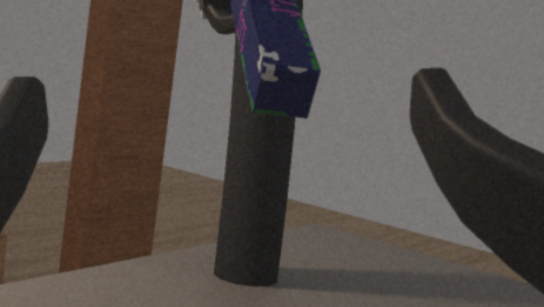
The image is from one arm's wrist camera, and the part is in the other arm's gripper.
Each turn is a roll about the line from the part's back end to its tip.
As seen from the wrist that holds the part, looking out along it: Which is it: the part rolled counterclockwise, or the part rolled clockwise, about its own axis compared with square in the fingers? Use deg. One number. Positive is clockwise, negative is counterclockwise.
-16

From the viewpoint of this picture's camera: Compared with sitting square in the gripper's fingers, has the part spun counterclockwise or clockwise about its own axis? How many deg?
clockwise, 16 degrees

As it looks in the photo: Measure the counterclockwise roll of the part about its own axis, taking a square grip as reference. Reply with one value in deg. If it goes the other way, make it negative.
-16
